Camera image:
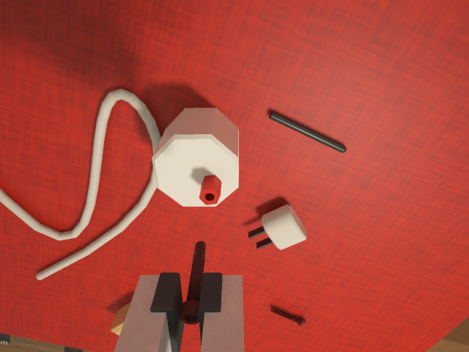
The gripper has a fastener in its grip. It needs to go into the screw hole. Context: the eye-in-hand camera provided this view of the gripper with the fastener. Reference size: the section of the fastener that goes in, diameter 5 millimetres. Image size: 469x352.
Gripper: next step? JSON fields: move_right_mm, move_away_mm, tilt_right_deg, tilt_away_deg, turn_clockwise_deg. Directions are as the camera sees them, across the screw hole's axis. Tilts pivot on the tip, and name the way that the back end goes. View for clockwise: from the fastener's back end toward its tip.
{"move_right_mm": 0.8, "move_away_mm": 1.3, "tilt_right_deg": 0, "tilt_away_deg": 4, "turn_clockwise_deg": 0}
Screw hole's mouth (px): (209, 197)
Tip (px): (201, 245)
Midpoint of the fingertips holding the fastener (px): (193, 298)
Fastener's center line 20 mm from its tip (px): (196, 279)
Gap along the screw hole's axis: 37.7 mm
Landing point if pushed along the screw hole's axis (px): (208, 194)
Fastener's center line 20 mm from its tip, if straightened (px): (195, 282)
